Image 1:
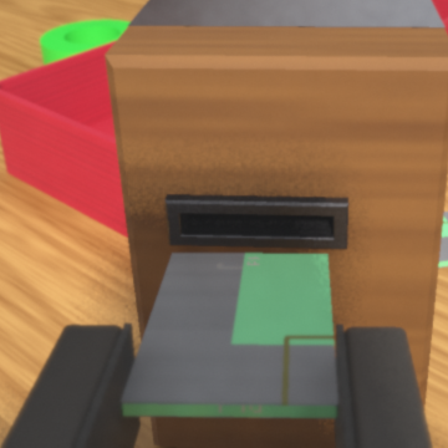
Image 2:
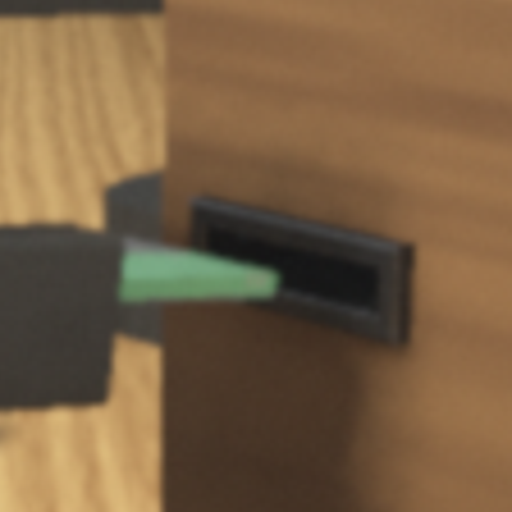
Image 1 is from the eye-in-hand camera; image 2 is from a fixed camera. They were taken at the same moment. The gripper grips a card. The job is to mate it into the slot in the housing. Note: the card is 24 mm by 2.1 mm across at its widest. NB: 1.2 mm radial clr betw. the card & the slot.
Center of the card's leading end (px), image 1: (249, 258)
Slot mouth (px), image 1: (256, 226)
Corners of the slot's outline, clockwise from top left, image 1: (179, 213), (333, 216), (333, 238), (181, 235)
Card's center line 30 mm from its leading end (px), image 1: (231, 398)
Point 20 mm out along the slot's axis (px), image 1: (244, 306)
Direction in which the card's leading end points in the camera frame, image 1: [0.02, -0.30, 0.95]
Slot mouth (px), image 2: (287, 269)
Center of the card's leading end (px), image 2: (192, 264)
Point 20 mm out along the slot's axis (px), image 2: (121, 298)
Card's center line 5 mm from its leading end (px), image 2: (151, 266)
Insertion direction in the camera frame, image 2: [0.85, -0.22, 0.48]
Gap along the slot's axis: 12 mm
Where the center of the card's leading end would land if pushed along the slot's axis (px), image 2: (288, 248)
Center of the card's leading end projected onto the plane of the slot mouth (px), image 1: (256, 216)

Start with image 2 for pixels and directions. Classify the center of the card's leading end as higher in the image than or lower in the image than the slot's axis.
Higher

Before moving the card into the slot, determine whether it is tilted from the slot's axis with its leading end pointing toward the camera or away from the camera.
Away

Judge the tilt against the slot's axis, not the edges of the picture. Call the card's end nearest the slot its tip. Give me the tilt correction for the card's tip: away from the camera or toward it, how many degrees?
Toward the camera, 3°

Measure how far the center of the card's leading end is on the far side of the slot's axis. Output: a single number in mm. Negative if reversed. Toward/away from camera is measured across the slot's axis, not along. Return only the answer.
-1

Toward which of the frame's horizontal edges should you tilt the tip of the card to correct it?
Toward the top edge

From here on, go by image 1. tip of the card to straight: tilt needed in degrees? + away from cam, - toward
-7°

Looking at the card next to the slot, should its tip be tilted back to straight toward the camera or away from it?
Its tip should be tilted back toward the camera.
